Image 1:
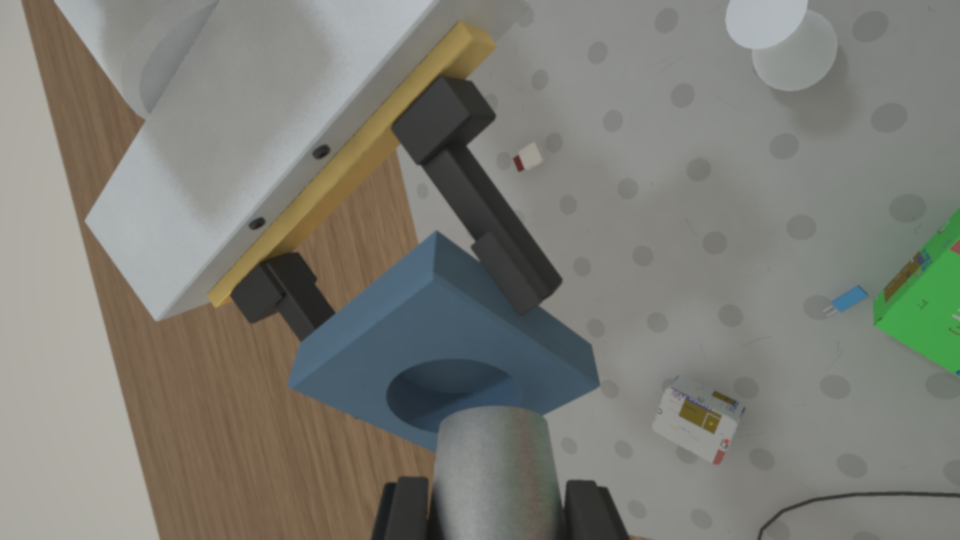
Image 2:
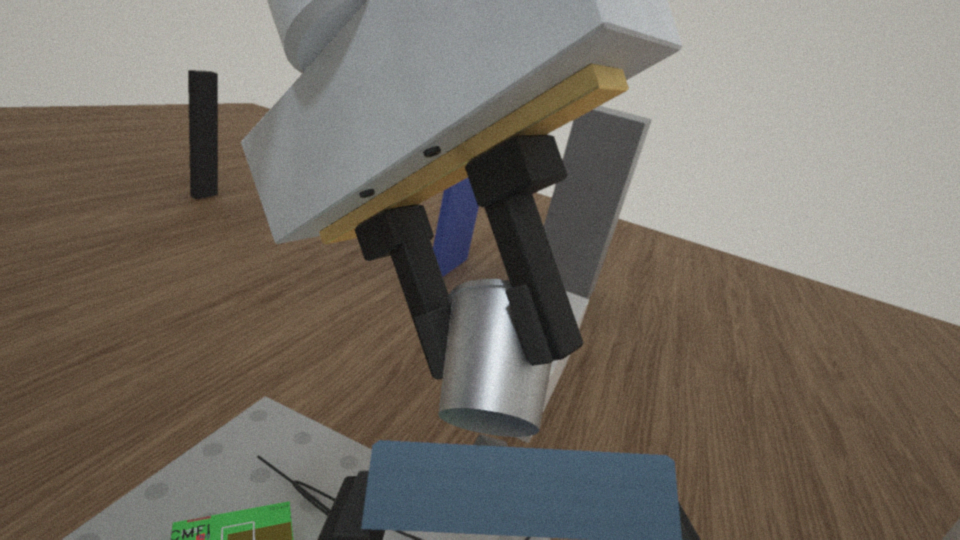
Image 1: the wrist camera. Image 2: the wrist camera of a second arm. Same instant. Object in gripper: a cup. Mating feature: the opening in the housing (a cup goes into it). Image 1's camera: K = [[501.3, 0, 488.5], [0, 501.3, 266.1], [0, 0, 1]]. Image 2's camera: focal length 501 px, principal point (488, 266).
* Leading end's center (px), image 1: (493, 427)
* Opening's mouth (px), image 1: (454, 400)
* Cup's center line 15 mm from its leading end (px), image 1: (495, 482)
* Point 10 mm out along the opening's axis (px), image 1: (453, 430)
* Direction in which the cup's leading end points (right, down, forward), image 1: [-0.02, -0.79, 0.61]
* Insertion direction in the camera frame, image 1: [-0.02, -0.68, 0.73]
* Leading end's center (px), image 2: (488, 423)
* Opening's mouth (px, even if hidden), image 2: (517, 456)
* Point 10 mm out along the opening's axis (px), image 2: (518, 419)
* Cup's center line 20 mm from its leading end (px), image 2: (498, 360)
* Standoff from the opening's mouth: 9.3 mm
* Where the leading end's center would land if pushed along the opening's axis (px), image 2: (486, 456)
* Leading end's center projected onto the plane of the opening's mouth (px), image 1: (492, 399)

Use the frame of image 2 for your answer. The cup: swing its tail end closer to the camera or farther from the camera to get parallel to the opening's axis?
Closer

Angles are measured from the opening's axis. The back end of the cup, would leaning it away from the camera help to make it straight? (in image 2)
No

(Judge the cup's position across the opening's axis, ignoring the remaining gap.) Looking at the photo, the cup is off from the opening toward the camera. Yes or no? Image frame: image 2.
No

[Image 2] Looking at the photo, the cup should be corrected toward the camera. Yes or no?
Yes

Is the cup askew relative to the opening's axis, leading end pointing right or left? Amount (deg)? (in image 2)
6° left
